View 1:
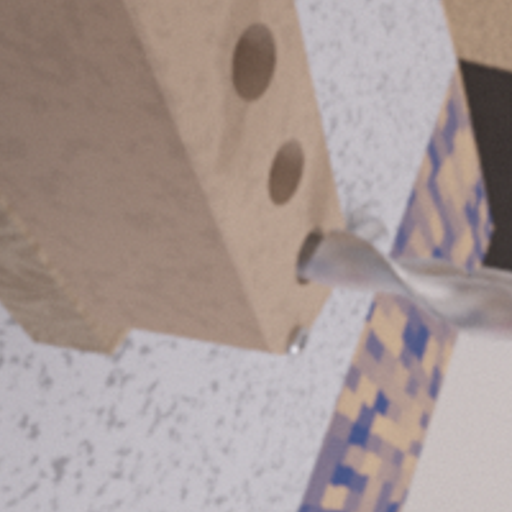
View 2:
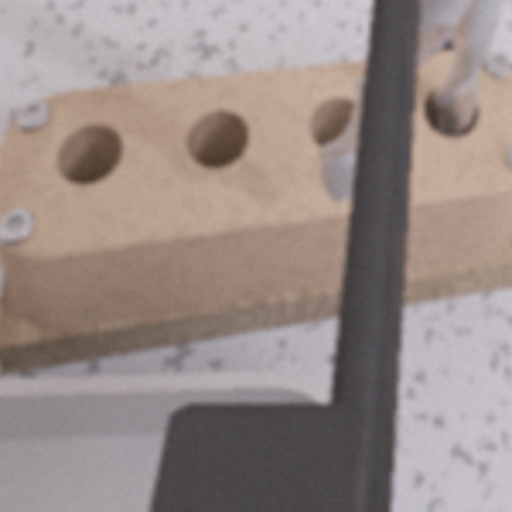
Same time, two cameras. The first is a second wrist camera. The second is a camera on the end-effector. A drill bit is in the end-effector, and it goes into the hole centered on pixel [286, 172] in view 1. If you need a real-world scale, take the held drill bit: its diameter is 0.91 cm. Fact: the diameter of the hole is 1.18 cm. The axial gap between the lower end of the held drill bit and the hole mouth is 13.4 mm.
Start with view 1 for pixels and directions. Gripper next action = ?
Tilt the drill bit's tail end 9 degrees toward the top of the picture and 7 degrees toward the viewer, pivoting on its leading end. Move the drill bit 11.5 mm toward the top of the picture and 13.5 mm away from the viewer. Then push it straight in.
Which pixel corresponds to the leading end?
(319, 251)
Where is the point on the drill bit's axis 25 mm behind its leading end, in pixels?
(479, 308)
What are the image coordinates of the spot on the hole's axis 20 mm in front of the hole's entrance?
(407, 198)
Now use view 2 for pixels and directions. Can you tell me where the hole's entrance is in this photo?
(338, 124)
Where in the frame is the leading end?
(332, 178)
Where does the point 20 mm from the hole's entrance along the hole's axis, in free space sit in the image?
(346, 67)
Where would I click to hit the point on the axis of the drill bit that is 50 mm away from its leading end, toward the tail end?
(423, 20)
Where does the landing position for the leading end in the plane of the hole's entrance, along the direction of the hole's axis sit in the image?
(327, 215)
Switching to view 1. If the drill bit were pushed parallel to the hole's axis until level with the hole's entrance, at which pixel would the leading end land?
(226, 232)
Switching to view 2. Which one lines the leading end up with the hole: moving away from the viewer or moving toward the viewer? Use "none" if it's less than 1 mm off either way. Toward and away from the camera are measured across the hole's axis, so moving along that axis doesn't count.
away
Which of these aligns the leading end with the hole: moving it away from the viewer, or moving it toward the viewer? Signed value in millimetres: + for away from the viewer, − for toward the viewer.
17.7
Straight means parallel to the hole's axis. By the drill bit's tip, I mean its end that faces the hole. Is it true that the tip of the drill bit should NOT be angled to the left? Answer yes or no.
yes
